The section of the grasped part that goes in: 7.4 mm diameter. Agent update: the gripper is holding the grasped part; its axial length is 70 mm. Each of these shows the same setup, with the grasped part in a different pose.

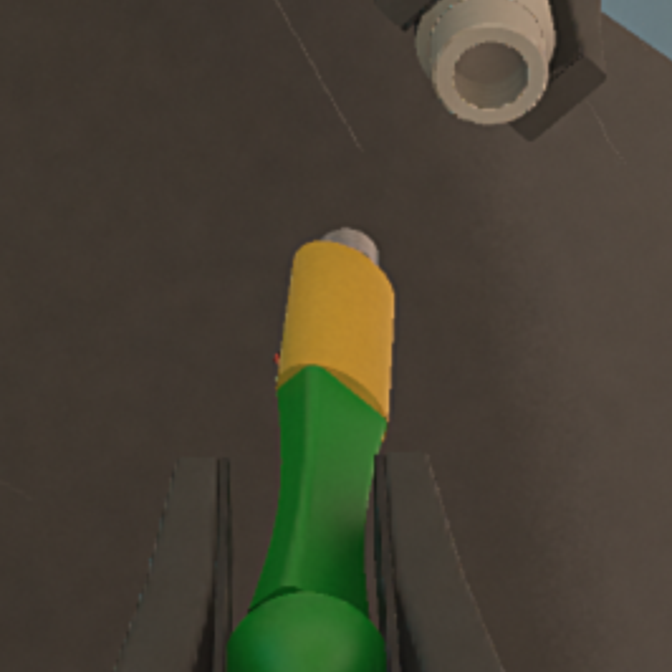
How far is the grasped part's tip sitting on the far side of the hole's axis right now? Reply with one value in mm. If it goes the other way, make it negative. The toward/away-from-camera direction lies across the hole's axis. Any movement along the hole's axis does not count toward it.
+22.2

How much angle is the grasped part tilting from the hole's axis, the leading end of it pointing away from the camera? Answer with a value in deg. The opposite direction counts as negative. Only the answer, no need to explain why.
+0.1

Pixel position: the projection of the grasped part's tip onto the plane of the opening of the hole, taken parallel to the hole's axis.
(346, 252)

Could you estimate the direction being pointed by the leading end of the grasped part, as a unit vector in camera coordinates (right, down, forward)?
[0.06, -0.50, 0.87]

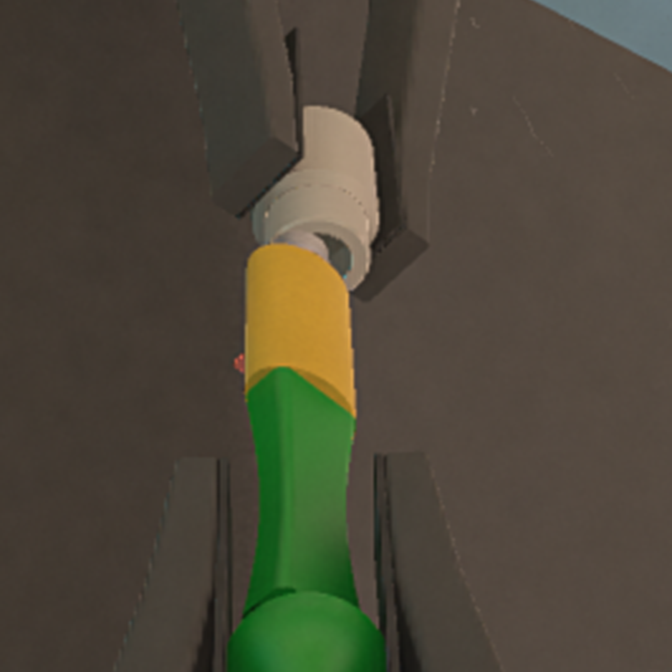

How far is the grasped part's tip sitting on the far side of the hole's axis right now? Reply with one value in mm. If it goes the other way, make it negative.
-6.1

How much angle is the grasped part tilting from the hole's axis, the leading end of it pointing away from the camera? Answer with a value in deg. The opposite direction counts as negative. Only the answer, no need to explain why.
+3.4

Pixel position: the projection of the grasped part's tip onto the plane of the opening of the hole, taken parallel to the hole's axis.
(296, 221)

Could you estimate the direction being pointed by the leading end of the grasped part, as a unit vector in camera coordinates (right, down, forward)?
[-0.03, -0.49, 0.87]

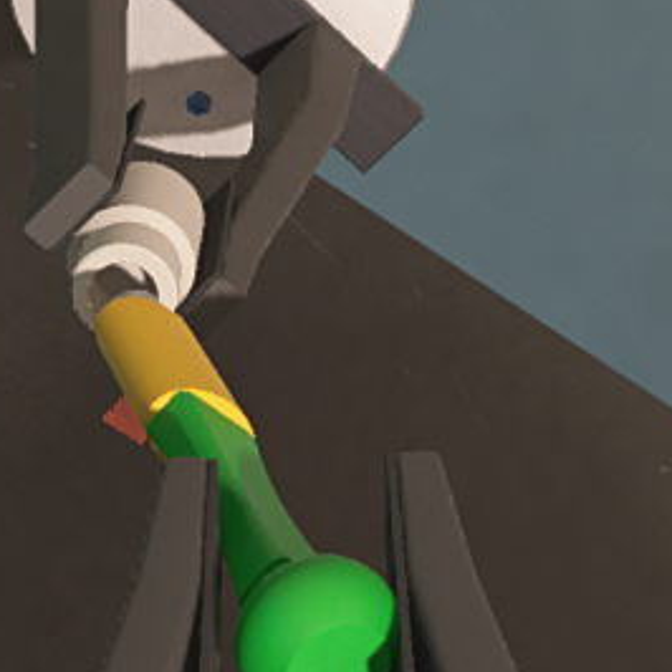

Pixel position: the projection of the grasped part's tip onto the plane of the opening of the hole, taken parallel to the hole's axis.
(137, 295)

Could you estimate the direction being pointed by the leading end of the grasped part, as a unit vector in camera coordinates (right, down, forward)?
[-0.35, -0.33, 0.88]
